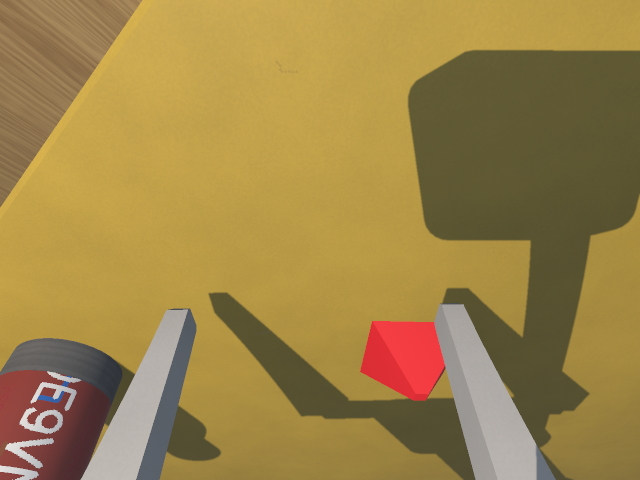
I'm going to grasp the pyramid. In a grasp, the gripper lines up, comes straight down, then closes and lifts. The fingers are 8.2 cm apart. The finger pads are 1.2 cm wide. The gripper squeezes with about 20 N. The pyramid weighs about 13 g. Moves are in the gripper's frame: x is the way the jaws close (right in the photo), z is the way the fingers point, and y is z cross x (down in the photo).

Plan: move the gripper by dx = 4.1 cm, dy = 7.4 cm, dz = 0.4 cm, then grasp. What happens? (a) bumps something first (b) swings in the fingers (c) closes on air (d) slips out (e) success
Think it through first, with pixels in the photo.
Open fingertips: [318, 404] and [492, 400]
Their height above the table: 1.3 cm
Way in: clear.
Between the pads: nothing. They close 0.8 cm to the side of it.
Answer: c

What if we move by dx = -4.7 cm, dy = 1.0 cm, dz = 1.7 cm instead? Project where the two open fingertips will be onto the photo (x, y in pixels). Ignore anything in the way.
[86, 300] and [298, 296]

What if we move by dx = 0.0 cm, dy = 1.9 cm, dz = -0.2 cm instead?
[203, 353] and [428, 349]

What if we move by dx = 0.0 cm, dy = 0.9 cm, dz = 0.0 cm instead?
[199, 330] and [432, 326]
